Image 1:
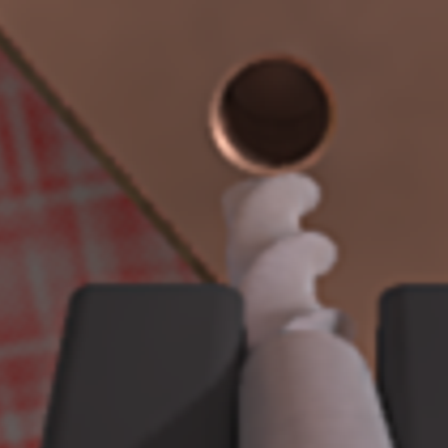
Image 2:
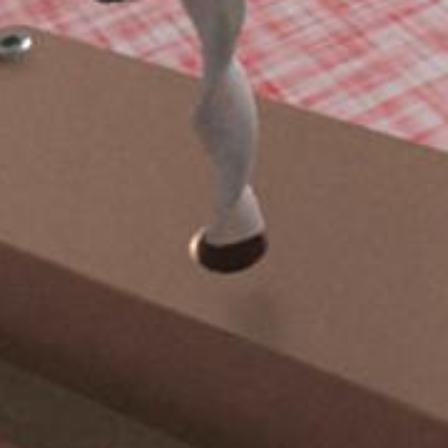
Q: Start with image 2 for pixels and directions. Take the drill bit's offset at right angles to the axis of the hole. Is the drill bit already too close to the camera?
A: Yes
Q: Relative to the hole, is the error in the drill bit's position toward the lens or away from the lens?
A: Toward the lens
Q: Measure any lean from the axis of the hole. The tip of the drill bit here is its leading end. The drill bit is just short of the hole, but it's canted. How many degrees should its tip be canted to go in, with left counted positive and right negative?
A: -3°
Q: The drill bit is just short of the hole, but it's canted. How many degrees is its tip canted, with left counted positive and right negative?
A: +3°
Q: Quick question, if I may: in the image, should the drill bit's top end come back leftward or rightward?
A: It should come back 3° leftward.
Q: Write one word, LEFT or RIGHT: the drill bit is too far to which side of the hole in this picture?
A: RIGHT
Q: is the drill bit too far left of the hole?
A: no
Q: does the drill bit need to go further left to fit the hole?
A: yes
